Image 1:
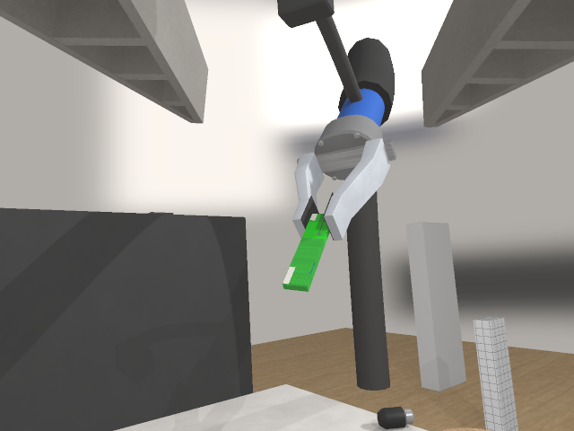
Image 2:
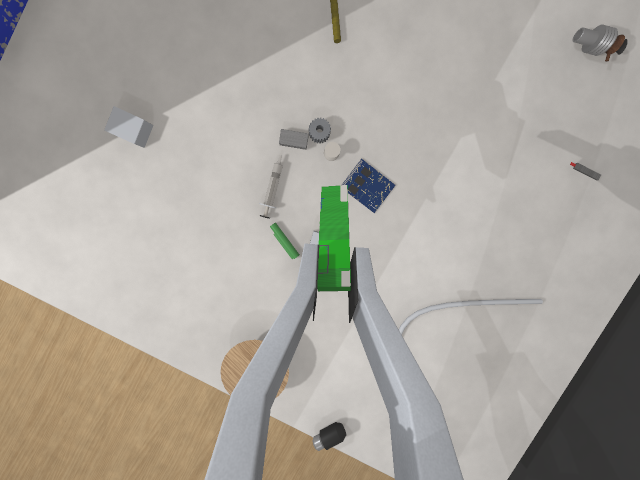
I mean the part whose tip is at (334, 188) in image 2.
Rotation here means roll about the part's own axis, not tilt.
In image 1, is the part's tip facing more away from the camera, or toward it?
toward

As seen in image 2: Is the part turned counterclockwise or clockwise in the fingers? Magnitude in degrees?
counterclockwise, 11°

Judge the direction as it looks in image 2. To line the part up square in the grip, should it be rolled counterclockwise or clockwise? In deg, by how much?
clockwise, 11°
